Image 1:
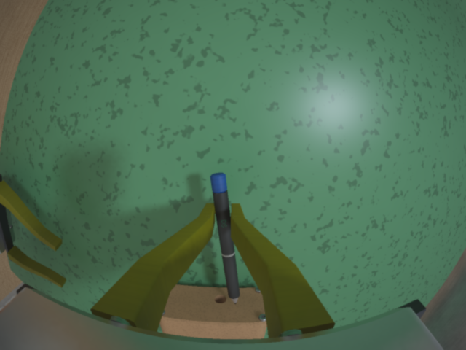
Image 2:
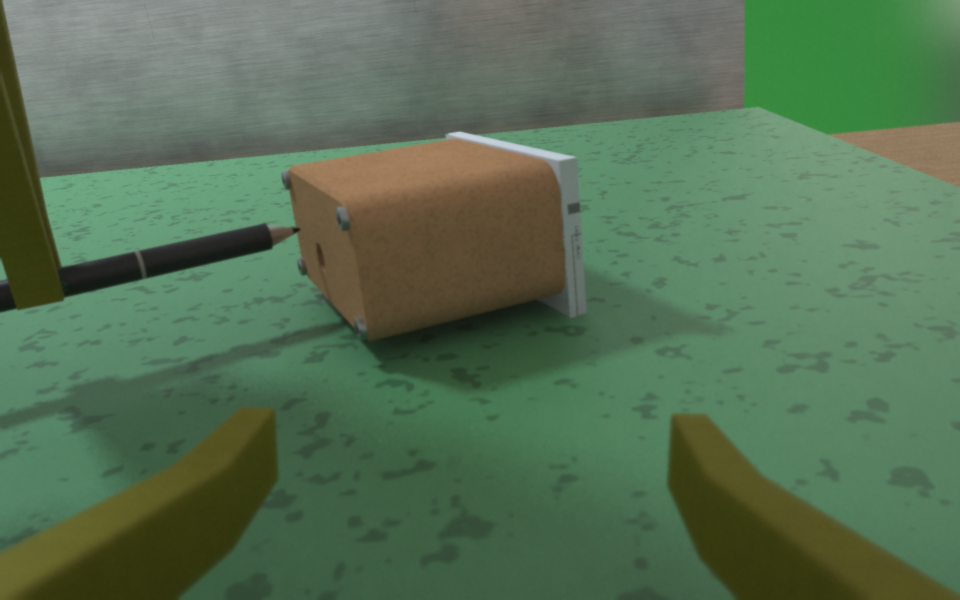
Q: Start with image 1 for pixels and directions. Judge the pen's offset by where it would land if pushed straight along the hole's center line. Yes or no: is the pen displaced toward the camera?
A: Yes
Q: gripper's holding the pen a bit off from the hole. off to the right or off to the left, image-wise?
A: to the right
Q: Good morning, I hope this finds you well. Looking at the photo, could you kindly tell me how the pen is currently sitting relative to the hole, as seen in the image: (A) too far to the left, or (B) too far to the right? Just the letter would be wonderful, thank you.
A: B
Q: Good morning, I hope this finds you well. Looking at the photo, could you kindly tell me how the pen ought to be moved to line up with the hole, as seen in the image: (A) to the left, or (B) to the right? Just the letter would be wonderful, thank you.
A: A
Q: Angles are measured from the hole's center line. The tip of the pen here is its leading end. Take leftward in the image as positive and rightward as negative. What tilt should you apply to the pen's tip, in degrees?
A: 7°
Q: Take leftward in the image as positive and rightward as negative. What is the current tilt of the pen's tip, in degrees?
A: -7°
